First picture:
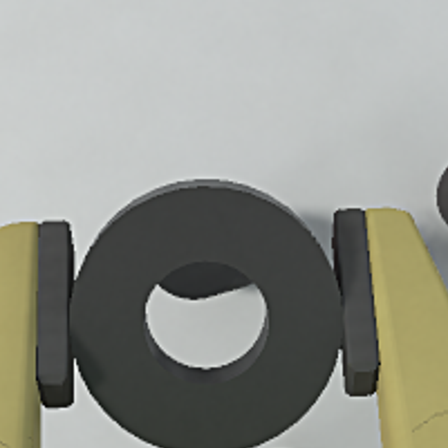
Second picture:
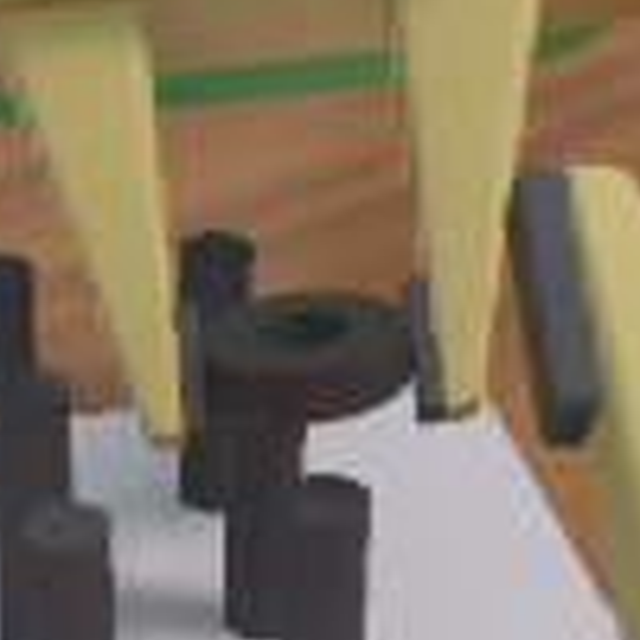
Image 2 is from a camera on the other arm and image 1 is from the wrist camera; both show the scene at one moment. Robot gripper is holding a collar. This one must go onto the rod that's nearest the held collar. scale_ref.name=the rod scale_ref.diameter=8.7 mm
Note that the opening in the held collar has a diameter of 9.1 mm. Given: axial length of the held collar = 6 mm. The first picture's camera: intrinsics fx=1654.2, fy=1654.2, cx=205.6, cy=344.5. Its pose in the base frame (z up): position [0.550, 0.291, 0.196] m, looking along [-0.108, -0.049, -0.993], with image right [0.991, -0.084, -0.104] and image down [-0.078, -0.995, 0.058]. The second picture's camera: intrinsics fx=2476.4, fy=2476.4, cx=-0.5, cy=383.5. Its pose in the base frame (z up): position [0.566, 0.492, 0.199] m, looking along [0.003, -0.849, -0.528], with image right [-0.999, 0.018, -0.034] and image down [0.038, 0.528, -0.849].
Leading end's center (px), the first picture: [205, 309]
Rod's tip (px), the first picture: [193, 247]
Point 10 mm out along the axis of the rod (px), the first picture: [179, 246]
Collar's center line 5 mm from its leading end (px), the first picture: [206, 321]
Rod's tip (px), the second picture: [327, 497]
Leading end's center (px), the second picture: [307, 383]
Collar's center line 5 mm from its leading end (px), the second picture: [303, 336]
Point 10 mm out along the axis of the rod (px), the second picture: [331, 411]
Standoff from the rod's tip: 1.02 cm
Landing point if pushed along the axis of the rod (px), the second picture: [304, 470]
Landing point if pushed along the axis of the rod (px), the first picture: [218, 305]
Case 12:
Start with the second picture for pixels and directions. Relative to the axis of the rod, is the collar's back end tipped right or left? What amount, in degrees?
Left, 7°
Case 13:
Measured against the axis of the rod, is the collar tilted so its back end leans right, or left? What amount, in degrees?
Left, 7°
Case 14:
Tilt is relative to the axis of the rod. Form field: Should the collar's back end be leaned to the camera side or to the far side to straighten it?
The back end should be leaned 8° to the camera side.
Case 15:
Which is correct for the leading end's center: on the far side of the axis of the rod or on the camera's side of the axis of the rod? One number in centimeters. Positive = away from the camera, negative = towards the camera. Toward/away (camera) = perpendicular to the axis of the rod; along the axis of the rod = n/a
0.46
